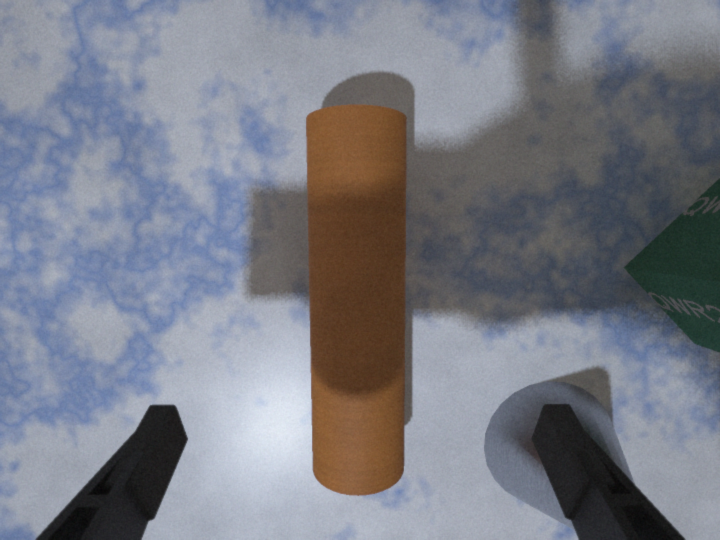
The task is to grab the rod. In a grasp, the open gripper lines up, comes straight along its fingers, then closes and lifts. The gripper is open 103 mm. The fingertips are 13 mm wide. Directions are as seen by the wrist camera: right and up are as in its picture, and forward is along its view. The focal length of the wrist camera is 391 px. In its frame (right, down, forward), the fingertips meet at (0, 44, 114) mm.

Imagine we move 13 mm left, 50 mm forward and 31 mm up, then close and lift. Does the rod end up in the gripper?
Yes.
